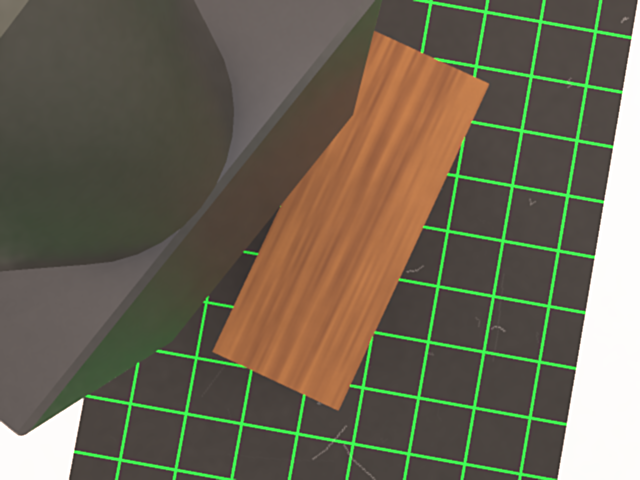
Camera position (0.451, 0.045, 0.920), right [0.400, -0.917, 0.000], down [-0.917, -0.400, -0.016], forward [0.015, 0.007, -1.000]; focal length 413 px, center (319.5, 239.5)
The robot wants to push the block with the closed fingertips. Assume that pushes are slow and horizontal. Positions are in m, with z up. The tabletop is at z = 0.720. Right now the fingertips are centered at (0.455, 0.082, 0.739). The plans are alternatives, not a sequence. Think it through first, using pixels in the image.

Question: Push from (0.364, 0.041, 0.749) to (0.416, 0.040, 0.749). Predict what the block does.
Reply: Center of mass: (346, 221)
Path: (243, 445) to (296, 329)
The line of the push goes through the center of mass.
That leaves almost no lever to turn it.
Answer: It slides along with almost no turn.

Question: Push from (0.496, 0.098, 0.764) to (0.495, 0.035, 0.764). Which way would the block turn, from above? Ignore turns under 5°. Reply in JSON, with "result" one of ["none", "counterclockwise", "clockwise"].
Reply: Center of mass: (346, 221)
Path: (239, 82) to (389, 151)
Looking along the push, its line passes 0.029 m left of the center of mass.
Pushing on the left turns it clockwise.
Answer: {"result": "clockwise"}

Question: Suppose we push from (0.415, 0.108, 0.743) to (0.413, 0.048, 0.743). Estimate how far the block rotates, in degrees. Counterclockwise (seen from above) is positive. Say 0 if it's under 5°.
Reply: Center of mass: (346, 221)
Path: (150, 265) to (277, 325)
Looking along the push, its line passes 0.053 m right of the center of mass.
Pushing on the right turns it counterclockwise.
Answer: 17

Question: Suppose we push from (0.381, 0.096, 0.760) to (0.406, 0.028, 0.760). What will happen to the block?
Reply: Center of mass: (346, 221)
Path: (125, 359) to (312, 370)
Looking along the push, its line passes 0.059 m right of the center of mass.
Pushing on the right turns it counterclockwise.
Answer: It slides, and turns counterclockwise by about 20° (seen from above).

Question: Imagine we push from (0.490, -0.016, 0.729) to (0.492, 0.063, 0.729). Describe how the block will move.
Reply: Center of mass: (346, 221)
Path: (474, 222) to (318, 149)
Looking along the push, its line passes 0.026 m right of the center of mass.
Pushing on the right turns it counterclockwise.
Answer: It slides, and turns counterclockwise by about 45° (seen from above).
